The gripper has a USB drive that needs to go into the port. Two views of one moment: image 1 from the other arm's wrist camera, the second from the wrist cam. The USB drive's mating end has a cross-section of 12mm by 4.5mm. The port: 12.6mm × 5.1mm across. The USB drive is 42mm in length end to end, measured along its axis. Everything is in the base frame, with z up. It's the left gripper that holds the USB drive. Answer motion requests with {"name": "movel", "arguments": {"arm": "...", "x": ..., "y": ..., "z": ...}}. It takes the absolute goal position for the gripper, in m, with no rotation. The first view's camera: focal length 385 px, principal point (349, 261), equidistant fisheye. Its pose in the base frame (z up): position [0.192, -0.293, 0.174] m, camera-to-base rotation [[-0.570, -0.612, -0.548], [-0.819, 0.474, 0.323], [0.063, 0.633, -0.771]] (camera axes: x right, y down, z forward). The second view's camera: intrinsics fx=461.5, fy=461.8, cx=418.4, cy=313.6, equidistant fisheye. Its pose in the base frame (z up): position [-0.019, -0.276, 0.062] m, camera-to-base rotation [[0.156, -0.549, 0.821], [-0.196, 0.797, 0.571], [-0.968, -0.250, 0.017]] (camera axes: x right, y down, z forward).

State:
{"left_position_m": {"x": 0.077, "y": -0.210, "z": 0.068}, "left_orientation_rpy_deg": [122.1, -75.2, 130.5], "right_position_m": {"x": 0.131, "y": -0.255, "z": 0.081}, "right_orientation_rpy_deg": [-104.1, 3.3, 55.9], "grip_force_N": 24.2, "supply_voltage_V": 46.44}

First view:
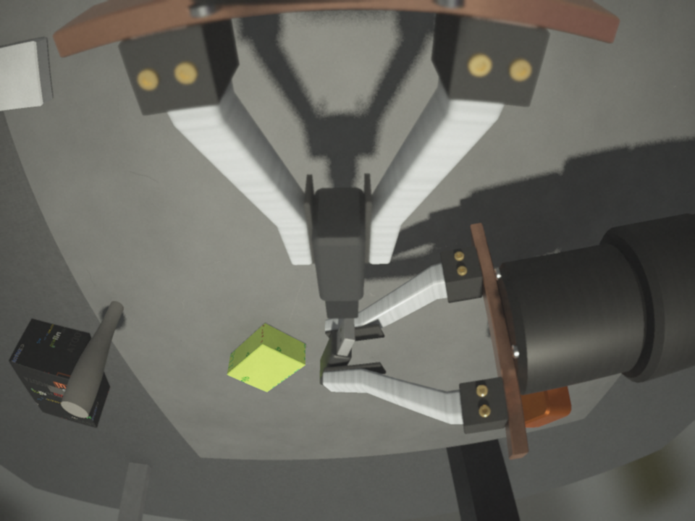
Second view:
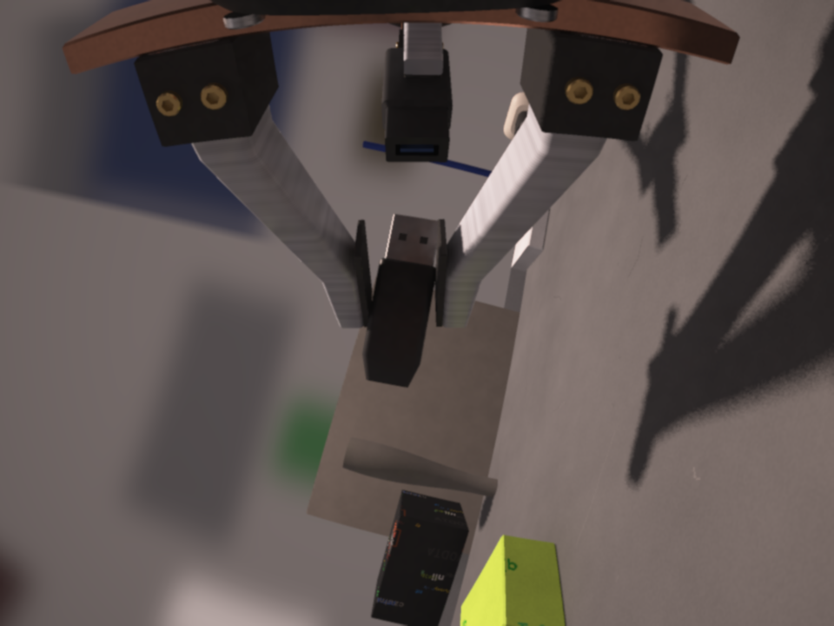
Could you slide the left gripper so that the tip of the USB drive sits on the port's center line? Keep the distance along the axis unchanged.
{"name": "movel", "arguments": {"arm": "left", "x": 0.078, "y": -0.208, "z": 0.068}}

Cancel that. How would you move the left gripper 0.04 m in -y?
{"name": "movel", "arguments": {"arm": "left", "x": 0.077, "y": -0.250, "z": 0.068}}
